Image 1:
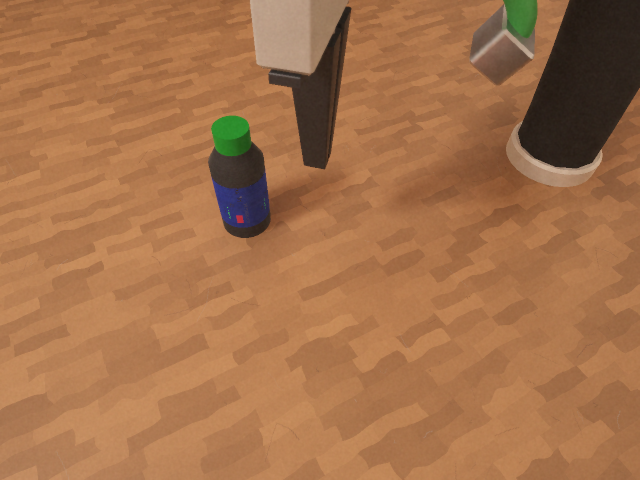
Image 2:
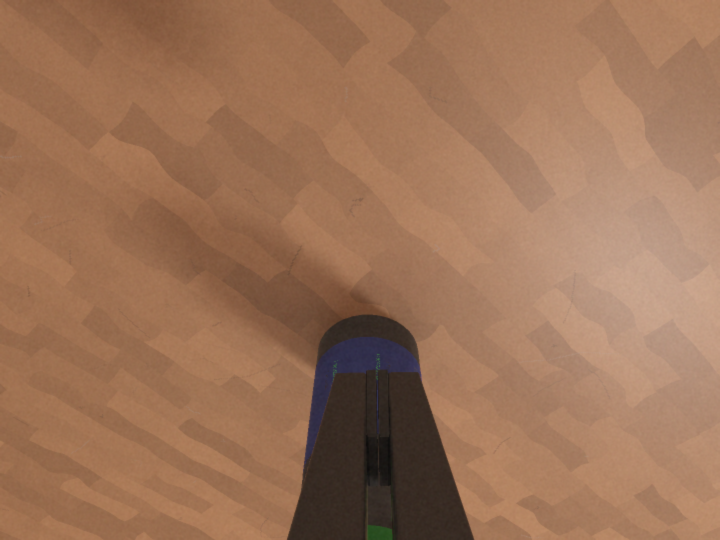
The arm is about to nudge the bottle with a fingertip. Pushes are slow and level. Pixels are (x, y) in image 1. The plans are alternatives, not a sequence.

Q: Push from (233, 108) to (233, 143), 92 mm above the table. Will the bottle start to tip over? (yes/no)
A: yes

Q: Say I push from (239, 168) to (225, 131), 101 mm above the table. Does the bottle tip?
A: Yes
